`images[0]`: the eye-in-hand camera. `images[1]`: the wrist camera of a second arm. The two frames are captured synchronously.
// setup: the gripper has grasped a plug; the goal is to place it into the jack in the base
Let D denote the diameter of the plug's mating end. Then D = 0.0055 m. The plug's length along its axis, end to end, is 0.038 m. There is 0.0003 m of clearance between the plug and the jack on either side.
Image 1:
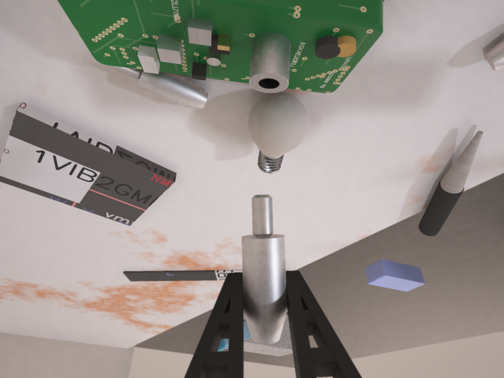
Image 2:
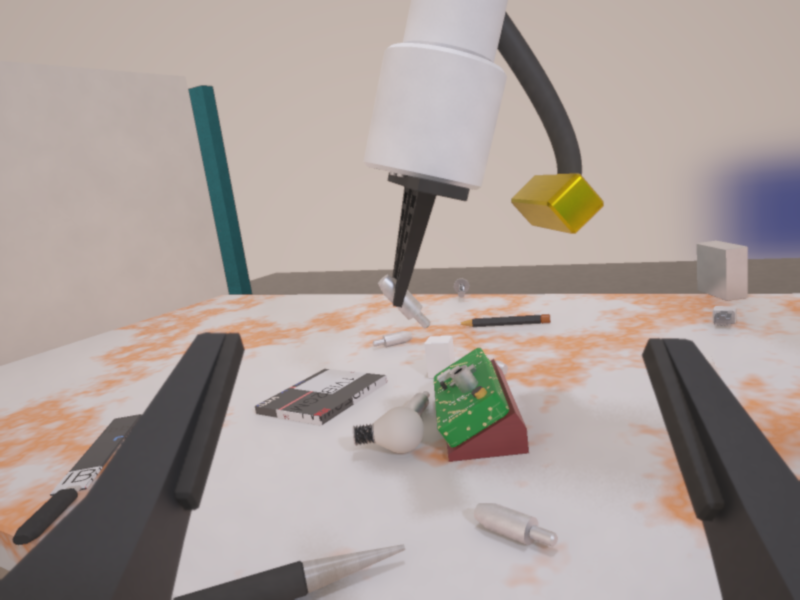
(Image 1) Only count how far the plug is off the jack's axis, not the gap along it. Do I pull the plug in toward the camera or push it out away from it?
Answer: Push it out away from the camera, 1.0 mm.
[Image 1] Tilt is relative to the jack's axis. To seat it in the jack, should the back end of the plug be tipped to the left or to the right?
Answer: left
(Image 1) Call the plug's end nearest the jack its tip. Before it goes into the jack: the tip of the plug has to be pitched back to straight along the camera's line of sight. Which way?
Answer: Away from the lens
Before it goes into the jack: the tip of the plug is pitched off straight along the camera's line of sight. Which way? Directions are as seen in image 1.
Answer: Toward the lens
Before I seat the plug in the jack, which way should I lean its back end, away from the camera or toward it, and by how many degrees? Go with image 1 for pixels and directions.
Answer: Toward the camera, by 8 degrees.
